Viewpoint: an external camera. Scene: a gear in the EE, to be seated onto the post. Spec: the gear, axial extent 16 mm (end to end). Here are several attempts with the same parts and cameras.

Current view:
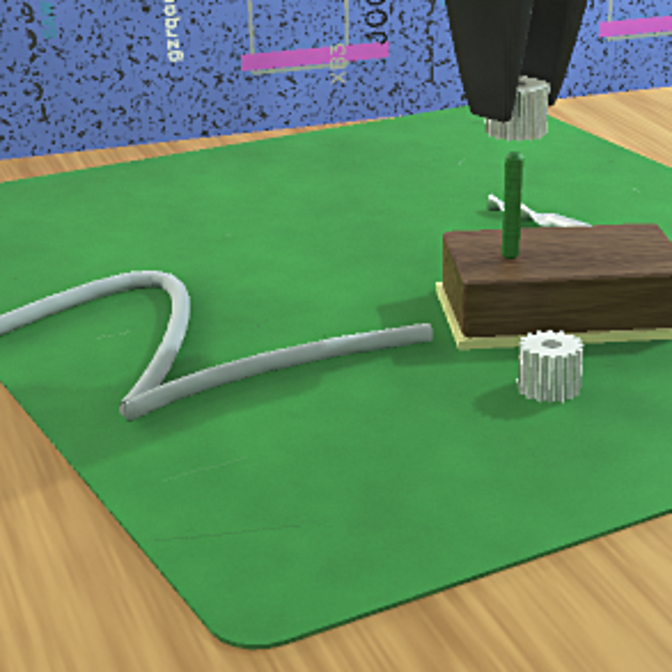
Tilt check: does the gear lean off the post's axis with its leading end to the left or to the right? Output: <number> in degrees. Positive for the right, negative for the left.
0
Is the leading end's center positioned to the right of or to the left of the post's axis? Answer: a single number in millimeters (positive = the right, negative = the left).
0.0
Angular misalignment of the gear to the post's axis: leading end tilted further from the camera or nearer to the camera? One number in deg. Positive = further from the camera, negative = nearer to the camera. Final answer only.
0
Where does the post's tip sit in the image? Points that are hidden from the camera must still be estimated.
[514, 153]

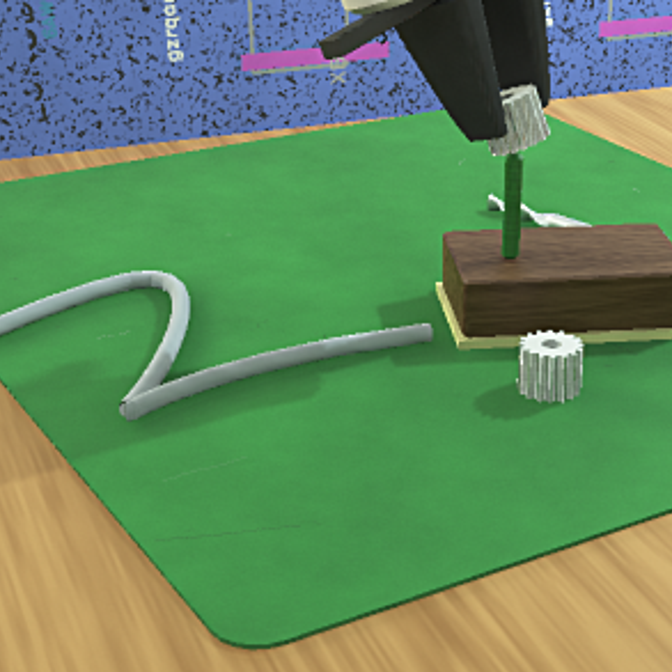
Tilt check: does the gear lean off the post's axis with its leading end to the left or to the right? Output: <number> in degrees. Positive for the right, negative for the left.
21
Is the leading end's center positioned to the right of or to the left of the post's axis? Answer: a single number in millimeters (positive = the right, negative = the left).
1.9
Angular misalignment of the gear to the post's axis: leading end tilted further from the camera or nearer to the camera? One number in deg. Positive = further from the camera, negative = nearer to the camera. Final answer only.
-2
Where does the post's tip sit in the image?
[514, 153]

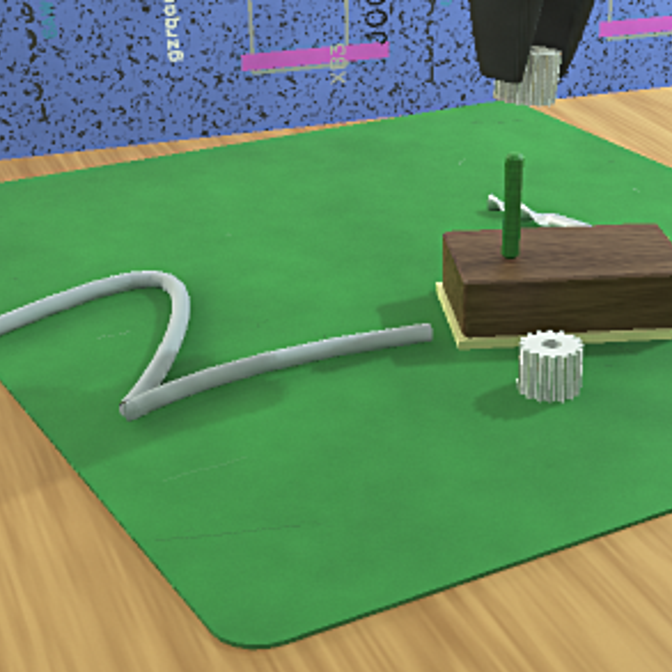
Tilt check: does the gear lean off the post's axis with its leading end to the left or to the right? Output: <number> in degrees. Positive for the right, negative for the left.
-4
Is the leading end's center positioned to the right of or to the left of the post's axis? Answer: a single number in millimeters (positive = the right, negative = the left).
2.3
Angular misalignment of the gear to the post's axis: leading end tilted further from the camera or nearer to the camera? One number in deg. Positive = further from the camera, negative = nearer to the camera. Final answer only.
-5
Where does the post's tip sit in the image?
[514, 153]

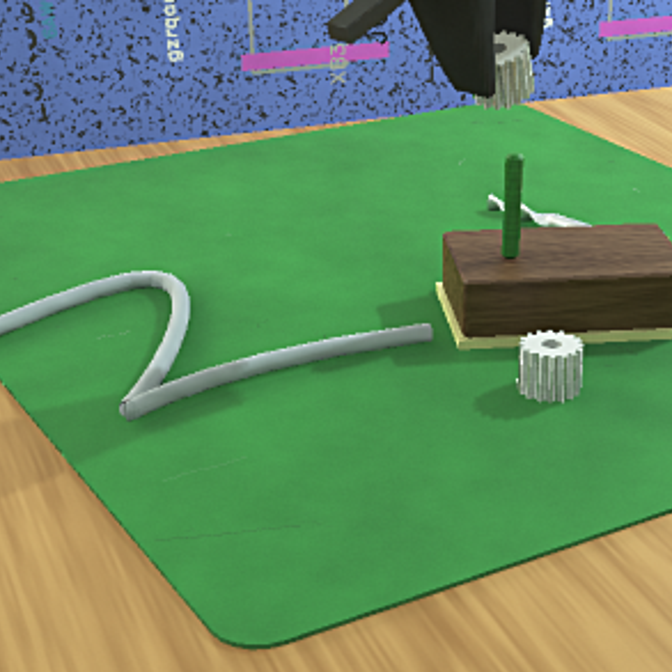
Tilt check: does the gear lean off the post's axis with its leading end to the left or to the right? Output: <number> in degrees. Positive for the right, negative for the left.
10
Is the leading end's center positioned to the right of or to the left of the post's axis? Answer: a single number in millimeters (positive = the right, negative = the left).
-4.6
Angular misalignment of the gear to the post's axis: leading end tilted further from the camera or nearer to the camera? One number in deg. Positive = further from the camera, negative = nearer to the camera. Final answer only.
17
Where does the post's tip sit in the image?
[514, 153]

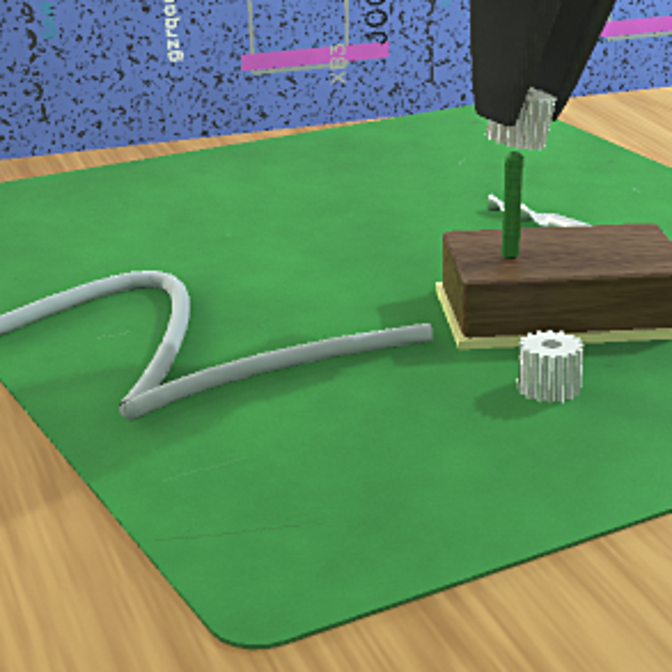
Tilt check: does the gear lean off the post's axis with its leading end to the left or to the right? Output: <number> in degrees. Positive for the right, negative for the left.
-10
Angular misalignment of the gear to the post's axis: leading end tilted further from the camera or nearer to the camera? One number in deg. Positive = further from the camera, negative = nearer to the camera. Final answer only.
-3
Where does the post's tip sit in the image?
[514, 153]

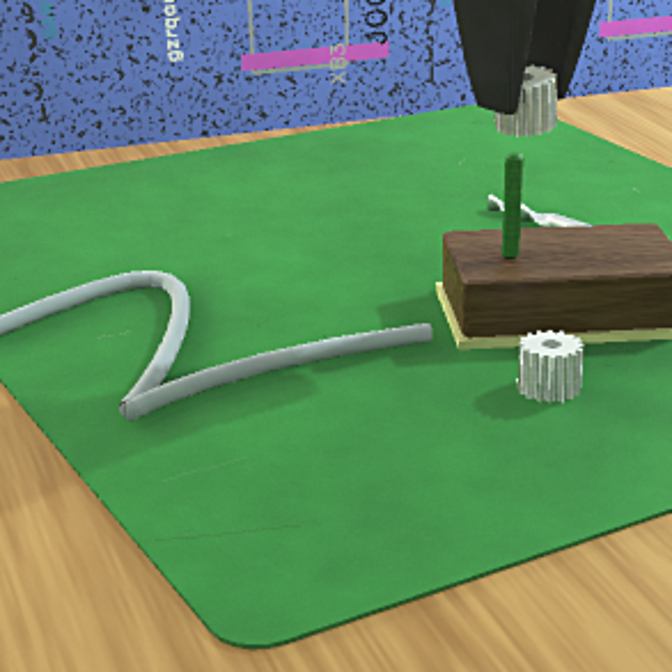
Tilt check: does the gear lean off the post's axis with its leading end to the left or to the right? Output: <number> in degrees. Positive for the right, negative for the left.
5
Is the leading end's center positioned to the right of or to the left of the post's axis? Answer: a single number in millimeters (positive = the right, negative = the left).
3.5
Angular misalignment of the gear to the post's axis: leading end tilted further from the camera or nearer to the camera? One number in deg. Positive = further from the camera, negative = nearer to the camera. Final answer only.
6
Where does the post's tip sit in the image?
[514, 153]

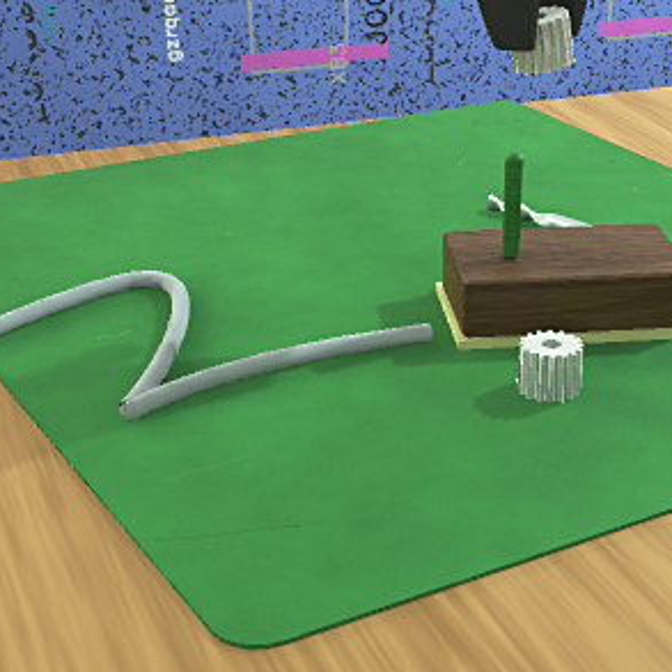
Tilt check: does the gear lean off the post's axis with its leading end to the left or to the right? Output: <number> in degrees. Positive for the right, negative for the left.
11
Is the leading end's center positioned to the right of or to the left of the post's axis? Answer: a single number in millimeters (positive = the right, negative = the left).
8.6
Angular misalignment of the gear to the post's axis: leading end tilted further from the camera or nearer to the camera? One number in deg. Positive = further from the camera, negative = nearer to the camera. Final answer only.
3
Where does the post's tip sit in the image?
[514, 153]

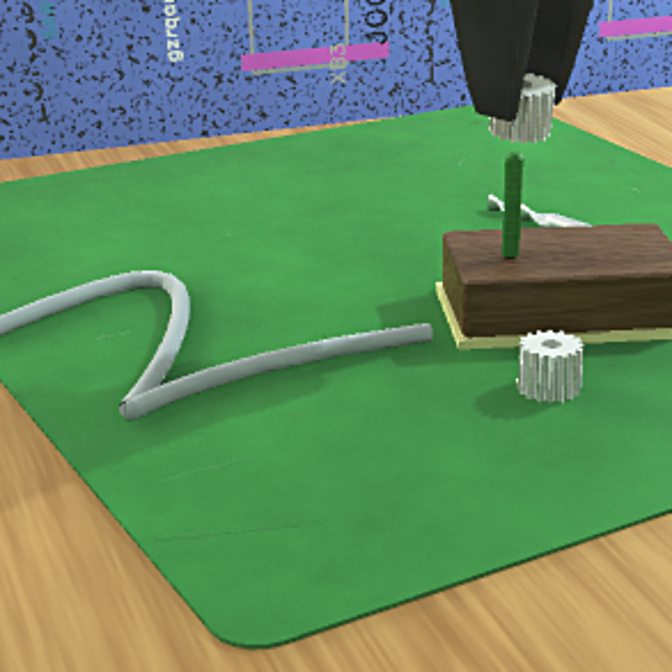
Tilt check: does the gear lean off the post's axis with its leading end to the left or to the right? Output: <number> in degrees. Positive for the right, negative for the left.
-3
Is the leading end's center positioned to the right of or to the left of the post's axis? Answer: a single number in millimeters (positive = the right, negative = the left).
1.3
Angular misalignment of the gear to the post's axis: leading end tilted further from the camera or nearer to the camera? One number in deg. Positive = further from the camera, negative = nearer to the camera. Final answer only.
6
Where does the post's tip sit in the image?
[514, 153]
